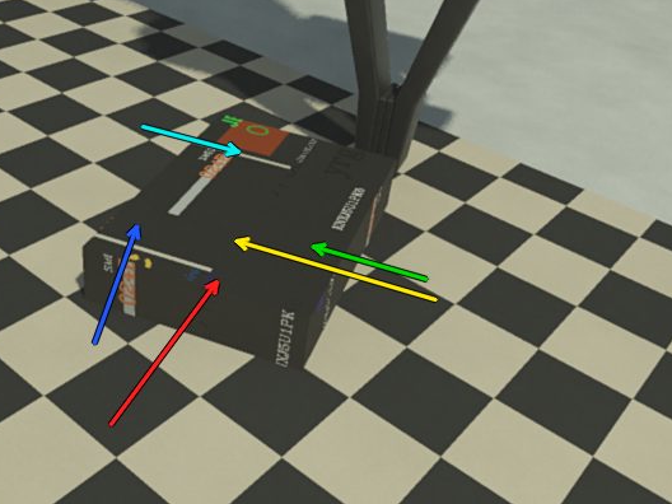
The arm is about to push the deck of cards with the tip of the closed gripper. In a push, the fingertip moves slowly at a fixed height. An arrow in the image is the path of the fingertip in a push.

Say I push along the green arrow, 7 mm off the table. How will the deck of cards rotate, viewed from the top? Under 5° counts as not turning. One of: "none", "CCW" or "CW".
none
